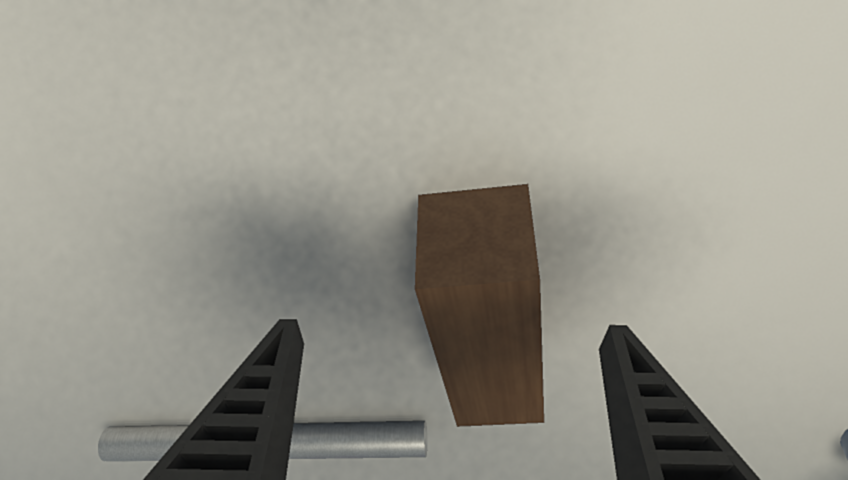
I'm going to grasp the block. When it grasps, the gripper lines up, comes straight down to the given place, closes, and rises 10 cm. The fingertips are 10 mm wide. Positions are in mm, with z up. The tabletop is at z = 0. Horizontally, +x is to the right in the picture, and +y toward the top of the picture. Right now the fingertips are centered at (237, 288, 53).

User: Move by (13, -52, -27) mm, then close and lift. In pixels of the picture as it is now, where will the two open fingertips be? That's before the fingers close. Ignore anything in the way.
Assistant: (384, 345) and (591, 349)

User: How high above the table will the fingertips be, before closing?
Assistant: 26 mm

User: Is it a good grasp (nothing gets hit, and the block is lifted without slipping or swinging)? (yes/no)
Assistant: yes

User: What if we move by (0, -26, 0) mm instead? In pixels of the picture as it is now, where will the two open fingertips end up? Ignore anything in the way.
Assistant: (317, 387) and (578, 393)

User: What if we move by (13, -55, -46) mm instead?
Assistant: (389, 298) and (580, 301)

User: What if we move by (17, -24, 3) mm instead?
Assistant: (387, 397) and (655, 403)
